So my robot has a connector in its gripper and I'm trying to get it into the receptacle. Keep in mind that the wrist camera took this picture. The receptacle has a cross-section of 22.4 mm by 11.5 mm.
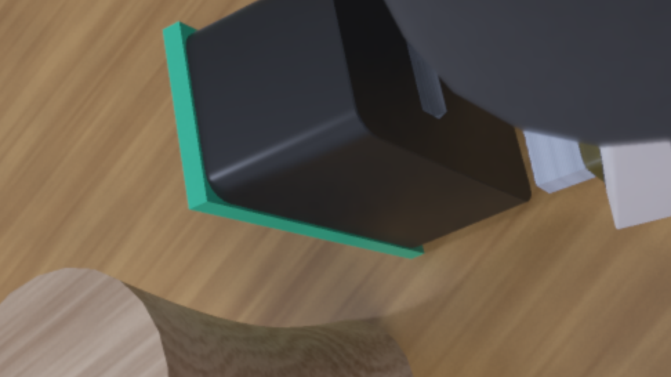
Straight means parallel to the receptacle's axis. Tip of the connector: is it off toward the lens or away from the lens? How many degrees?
Toward the lens, 2°
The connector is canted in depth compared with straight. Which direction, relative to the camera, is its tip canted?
Toward the camera
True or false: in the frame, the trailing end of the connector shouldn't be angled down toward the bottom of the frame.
True
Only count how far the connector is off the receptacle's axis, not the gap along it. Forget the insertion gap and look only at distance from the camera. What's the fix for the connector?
Move it away from the camera.
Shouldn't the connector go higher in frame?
Yes
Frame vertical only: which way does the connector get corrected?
Toward the top
